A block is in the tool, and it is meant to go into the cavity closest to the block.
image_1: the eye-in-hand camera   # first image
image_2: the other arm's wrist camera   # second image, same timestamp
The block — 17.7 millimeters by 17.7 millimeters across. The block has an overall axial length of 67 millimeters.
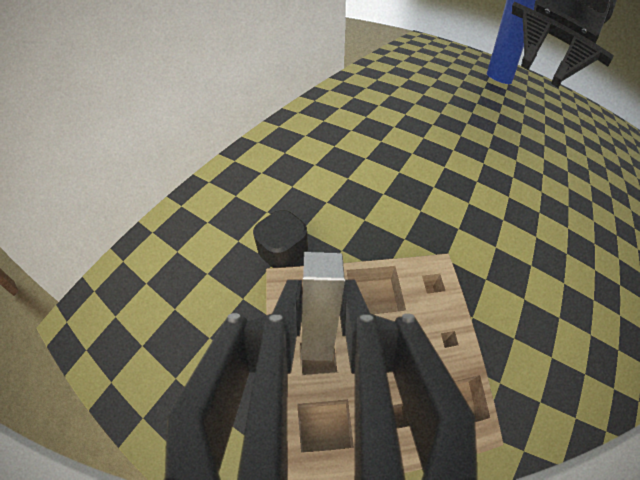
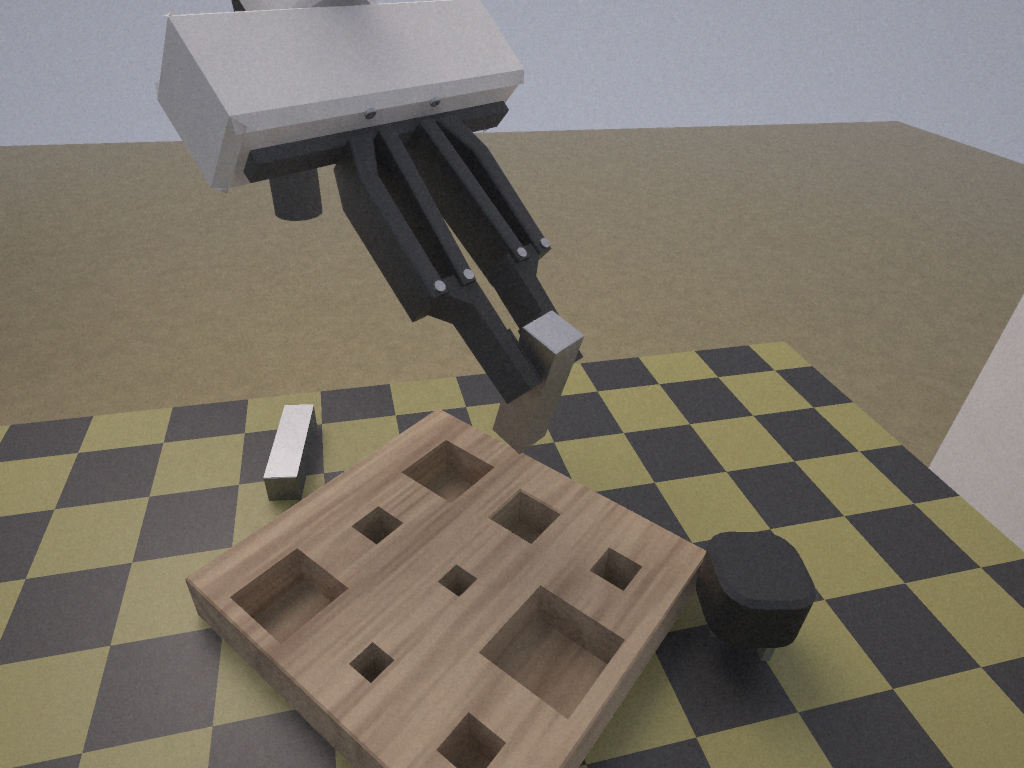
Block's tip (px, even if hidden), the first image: (316, 348)
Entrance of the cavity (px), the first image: (318, 356)
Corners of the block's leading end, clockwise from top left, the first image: (302, 336), (330, 337), (331, 360), (302, 359)
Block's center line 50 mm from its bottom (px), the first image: (321, 290)
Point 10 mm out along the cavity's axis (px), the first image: (318, 352)
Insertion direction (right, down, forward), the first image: [0.00, 0.62, 0.79]
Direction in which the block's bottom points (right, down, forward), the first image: [-0.06, 0.80, 0.60]
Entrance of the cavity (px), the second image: (525, 515)
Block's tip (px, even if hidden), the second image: (518, 433)
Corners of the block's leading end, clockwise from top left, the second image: (493, 430), (518, 413), (543, 436), (519, 454)
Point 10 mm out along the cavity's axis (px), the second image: (526, 500)
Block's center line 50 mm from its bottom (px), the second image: (544, 359)
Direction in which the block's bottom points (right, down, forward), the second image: [-0.18, 0.66, 0.73]
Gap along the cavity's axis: 47.3 mm
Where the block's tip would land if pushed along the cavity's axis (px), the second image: (513, 505)
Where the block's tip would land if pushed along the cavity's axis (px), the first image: (317, 368)

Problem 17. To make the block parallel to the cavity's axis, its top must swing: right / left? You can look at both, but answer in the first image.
Left

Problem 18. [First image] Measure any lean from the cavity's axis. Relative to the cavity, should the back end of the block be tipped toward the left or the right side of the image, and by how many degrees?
Toward the left side, 4 degrees

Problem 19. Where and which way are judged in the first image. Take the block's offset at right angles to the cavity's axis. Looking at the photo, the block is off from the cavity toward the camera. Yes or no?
Yes

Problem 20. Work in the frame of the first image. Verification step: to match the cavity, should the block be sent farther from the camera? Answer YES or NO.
YES

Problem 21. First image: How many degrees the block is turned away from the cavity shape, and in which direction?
5° clockwise

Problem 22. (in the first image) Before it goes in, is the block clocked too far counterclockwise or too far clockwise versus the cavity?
clockwise

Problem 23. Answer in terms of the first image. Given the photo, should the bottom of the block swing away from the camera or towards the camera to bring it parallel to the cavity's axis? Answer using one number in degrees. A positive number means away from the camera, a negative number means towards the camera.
15

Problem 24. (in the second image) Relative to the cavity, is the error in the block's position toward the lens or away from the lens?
Away from the lens

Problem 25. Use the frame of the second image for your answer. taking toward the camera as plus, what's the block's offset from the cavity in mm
-5.8 mm
